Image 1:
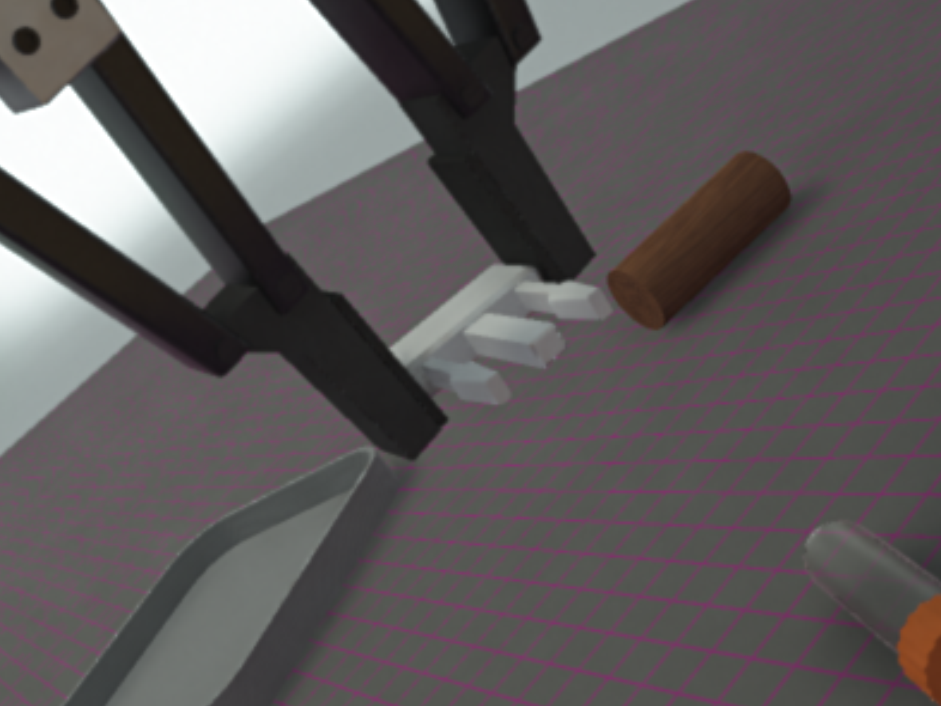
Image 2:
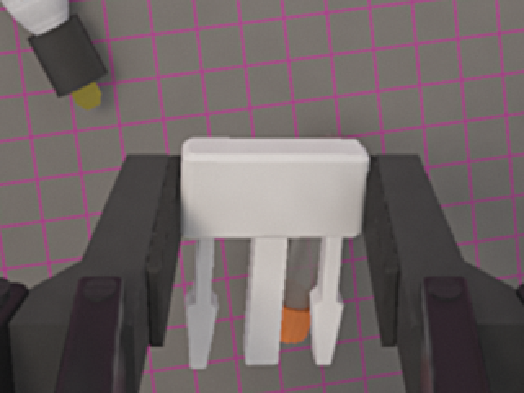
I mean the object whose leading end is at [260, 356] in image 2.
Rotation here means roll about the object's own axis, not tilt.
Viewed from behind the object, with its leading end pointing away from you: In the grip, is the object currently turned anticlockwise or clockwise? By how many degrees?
Anticlockwise, 7 degrees
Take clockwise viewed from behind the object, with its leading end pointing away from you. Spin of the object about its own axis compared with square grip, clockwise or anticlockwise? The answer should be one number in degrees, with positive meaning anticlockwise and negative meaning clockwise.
7
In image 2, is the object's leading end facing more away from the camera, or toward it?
Away
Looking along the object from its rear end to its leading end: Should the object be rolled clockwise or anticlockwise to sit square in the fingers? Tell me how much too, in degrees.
Clockwise, 7 degrees
